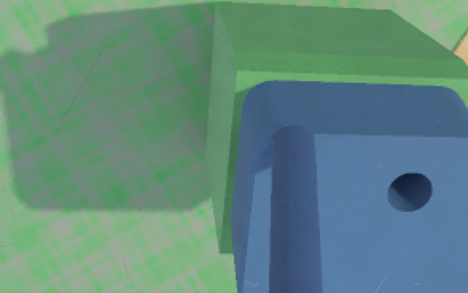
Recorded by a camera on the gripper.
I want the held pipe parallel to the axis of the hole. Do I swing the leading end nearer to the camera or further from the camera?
further

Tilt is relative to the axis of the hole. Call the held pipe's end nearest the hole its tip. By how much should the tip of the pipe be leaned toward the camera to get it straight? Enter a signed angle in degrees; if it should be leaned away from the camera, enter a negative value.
-3°

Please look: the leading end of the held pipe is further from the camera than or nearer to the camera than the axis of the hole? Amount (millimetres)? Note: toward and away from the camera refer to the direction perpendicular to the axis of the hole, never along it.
nearer, 27.2 mm

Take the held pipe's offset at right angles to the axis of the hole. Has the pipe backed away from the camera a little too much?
No

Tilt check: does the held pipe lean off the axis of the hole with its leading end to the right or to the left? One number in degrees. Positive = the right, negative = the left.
8

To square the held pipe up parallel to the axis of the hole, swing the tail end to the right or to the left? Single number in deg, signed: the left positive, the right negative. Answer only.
-8
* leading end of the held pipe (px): (293, 142)
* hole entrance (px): (410, 192)
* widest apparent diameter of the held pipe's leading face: 43 px
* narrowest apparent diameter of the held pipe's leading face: 35 px
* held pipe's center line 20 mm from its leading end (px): (294, 198)
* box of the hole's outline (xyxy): [387, 172, 432, 211]
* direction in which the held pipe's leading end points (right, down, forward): [-0.01, -0.41, 0.91]
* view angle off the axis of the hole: 38°
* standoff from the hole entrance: 2.3 mm
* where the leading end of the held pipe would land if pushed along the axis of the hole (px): (292, 137)
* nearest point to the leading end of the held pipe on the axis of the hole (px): (412, 197)
